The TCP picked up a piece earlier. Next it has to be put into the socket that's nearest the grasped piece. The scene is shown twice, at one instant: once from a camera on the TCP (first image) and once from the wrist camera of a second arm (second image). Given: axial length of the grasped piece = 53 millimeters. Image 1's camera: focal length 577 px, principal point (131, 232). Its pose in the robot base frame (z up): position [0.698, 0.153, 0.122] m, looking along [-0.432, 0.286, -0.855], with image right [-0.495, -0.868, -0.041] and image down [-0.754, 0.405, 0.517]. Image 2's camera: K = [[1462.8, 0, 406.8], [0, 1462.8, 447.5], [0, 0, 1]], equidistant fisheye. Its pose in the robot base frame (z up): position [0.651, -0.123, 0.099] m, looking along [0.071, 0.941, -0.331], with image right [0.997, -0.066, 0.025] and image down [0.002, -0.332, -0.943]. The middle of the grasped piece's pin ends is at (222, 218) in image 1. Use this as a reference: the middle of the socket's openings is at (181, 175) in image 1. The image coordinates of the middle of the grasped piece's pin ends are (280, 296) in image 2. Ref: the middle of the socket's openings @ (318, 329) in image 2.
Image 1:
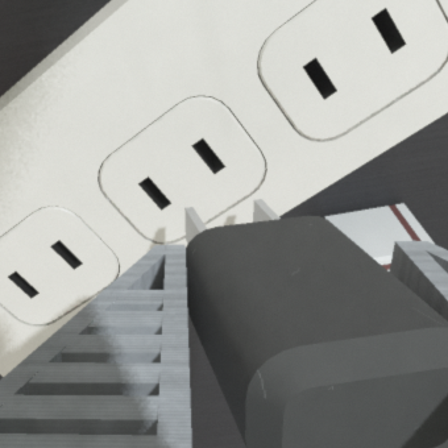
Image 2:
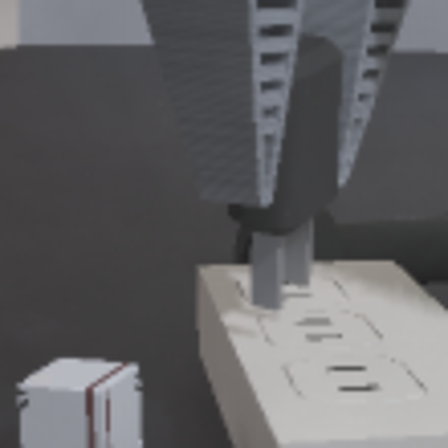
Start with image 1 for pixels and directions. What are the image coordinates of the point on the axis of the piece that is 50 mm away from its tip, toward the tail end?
(358, 400)
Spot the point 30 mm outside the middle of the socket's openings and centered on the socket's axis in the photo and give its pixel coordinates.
(188, 264)
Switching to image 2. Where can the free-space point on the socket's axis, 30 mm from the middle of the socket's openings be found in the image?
(320, 186)
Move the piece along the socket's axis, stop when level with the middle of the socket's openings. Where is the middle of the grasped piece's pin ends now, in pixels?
(280, 334)
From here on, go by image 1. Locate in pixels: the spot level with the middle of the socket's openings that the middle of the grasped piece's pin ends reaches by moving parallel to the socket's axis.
(218, 198)
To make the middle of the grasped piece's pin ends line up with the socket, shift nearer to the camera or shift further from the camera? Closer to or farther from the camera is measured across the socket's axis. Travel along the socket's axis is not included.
nearer
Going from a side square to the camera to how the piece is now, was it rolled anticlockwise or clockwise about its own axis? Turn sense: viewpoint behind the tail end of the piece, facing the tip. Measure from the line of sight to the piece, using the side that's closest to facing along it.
clockwise
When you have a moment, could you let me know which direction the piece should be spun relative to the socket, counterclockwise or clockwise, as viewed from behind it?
Counterclockwise
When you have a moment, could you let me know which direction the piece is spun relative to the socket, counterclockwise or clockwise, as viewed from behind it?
Clockwise
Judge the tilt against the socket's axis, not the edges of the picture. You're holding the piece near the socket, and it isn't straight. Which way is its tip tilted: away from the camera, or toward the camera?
away
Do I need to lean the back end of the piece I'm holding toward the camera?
No.
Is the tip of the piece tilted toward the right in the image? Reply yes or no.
no
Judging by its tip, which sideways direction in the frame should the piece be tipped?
Right
